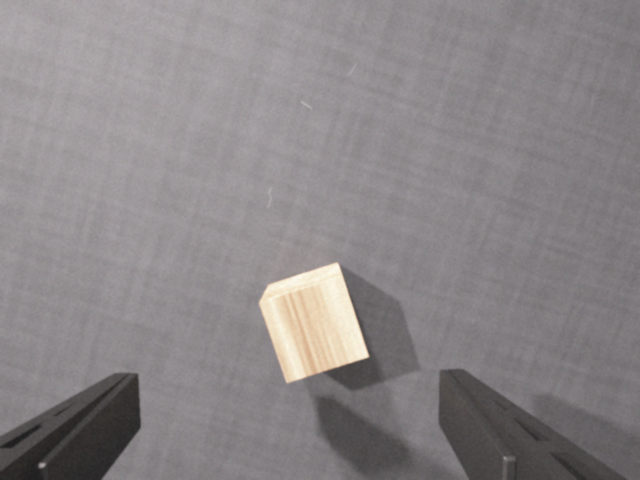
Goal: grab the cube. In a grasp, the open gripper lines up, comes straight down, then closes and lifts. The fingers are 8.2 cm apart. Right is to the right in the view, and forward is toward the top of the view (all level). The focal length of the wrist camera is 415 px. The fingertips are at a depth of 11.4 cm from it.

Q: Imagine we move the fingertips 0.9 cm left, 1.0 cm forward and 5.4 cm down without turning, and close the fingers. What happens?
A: It's held firmly, and lifts cleanly.

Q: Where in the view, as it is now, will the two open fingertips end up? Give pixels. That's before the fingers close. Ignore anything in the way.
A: (174, 311) and (377, 309)

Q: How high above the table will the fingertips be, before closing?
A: 1.2 cm

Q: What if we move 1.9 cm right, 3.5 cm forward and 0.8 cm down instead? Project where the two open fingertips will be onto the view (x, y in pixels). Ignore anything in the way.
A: (213, 268) and (499, 265)

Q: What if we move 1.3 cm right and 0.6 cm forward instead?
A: (186, 379) and (484, 375)

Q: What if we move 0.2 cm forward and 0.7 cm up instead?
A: (129, 404) and (446, 400)

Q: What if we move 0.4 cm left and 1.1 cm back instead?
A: (126, 437) and (422, 433)

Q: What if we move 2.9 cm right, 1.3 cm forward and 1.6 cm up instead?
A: (233, 376) and (579, 372)

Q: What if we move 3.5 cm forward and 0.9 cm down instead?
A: (148, 269) and (432, 267)
